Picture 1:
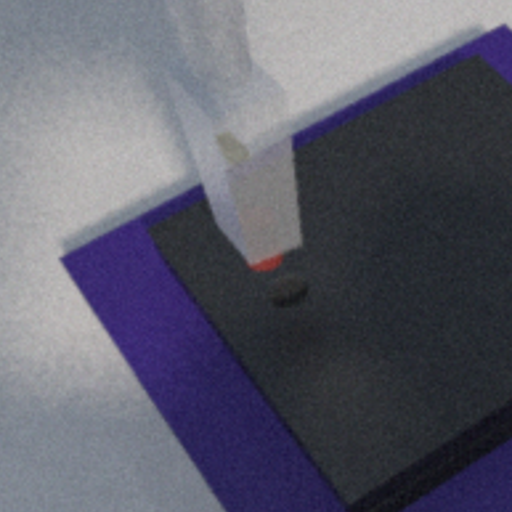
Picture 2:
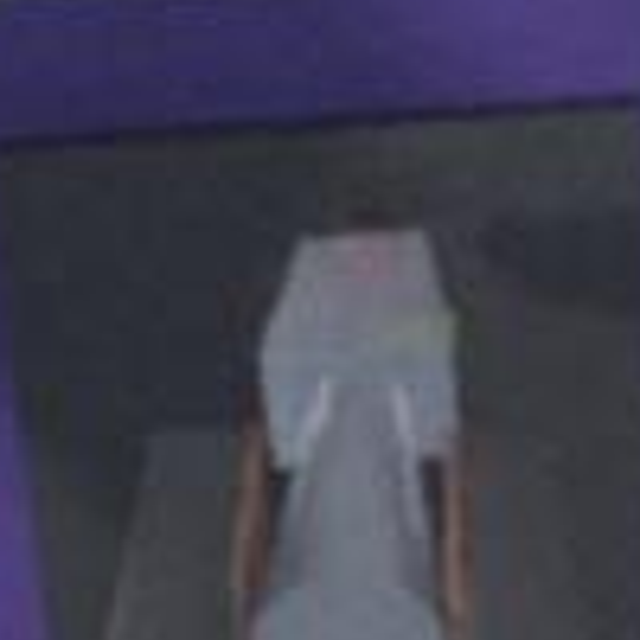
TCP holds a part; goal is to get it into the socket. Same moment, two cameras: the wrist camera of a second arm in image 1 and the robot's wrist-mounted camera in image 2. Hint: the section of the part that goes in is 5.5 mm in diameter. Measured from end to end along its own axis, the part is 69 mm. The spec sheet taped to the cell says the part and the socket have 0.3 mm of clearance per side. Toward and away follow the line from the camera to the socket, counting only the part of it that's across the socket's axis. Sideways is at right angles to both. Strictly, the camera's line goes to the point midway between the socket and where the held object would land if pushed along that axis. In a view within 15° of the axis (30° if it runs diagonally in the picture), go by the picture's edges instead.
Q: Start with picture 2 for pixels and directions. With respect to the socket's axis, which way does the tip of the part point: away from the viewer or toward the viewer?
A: Toward
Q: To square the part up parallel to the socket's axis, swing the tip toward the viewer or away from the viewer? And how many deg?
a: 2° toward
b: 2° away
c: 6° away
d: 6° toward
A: c
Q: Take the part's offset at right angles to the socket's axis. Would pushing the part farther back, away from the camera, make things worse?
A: No
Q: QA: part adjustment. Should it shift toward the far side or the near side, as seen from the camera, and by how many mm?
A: Far side, 1.1 mm
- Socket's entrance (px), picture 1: (288, 291)
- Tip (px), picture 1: (264, 259)
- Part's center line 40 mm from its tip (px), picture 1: (209, 17)
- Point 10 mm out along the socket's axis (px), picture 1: (269, 248)
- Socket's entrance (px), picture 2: (377, 245)
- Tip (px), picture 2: (368, 254)
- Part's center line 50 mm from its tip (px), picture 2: (355, 519)
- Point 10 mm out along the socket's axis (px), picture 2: (366, 271)
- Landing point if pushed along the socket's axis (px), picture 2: (377, 233)
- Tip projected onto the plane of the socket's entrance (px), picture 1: (280, 294)
